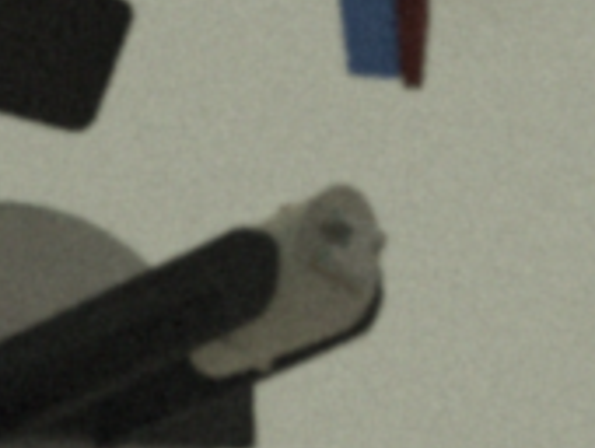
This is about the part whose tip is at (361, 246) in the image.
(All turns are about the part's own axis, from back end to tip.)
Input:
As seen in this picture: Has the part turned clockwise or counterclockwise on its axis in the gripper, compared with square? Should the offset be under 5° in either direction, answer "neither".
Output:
Clockwise
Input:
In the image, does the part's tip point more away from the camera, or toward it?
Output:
Toward
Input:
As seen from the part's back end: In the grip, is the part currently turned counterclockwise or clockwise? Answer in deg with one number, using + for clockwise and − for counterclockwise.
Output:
-19
